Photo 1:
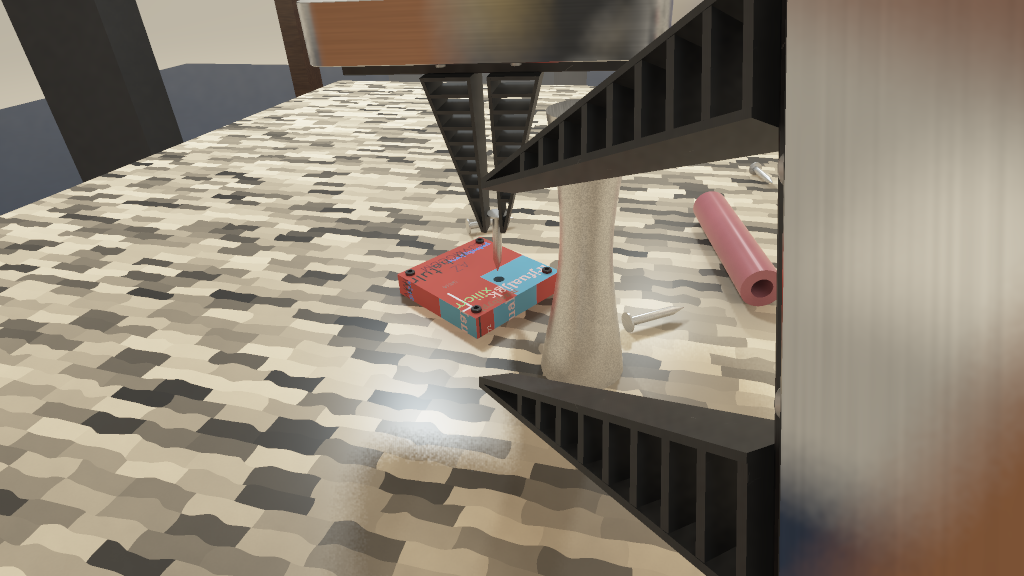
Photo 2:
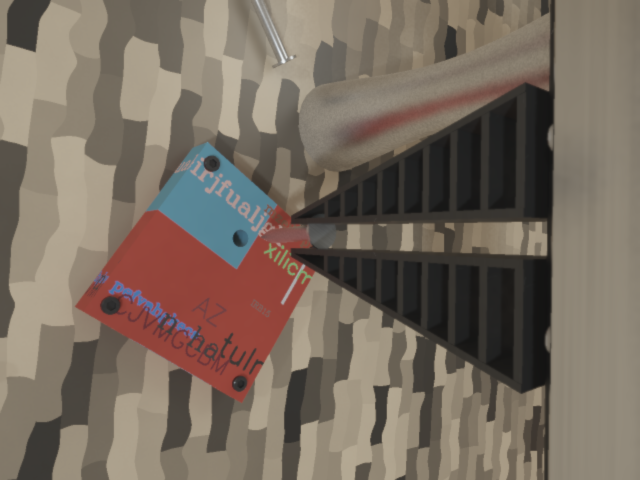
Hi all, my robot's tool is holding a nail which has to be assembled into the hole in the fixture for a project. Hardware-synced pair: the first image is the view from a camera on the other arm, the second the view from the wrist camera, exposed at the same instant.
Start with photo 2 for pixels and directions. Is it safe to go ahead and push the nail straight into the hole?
No. Tilt the nail's tail end 2 deg toward the bottom of the picture, pivoting on its tip. Move the nail 4 mm toward the viewer. Then push it straight in.
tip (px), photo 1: (497, 270)
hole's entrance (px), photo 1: (498, 279)
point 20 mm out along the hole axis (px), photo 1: (497, 248)
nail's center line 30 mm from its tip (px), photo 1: (497, 222)
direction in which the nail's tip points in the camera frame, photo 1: [-0.01, 0.84, 0.54]
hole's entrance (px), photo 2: (240, 238)
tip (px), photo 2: (261, 237)
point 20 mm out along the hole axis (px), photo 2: (268, 238)
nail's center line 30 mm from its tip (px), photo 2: (311, 232)
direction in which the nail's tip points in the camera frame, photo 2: [-0.62, 0.04, 0.78]
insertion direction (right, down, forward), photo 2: [-0.60, 0.00, 0.80]
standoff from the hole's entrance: 8 mm
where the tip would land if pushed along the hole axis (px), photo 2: (250, 237)
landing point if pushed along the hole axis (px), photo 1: (498, 282)
